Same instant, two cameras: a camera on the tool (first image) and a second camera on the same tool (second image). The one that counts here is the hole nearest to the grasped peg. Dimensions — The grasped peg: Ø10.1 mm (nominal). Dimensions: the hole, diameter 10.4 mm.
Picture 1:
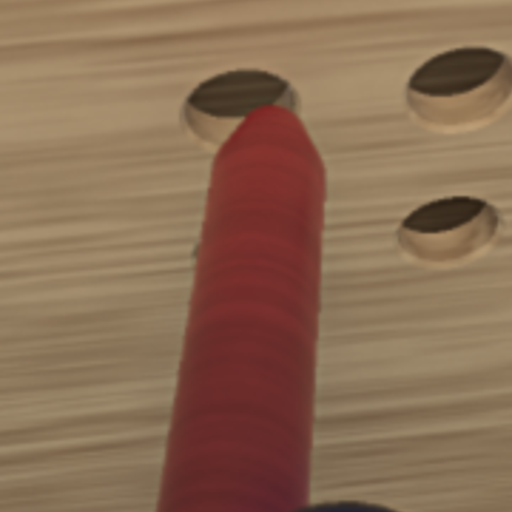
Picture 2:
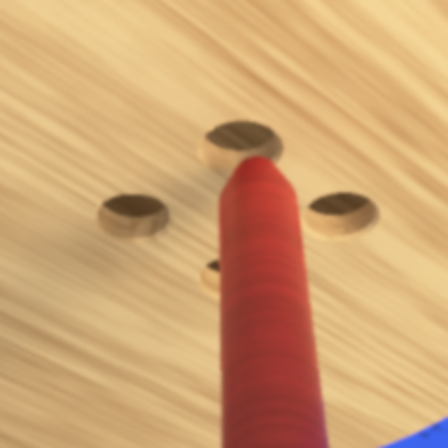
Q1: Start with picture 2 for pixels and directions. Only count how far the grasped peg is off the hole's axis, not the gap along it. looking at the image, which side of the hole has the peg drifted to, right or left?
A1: right
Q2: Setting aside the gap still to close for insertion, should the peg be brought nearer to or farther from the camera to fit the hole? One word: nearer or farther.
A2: nearer
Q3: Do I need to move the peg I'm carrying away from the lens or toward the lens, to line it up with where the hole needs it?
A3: I need to move it toward the lens.
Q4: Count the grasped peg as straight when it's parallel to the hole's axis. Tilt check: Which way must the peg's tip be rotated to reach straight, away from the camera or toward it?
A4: The tip must be rotated 16° toward the camera.
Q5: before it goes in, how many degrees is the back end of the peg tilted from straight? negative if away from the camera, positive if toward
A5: +16°
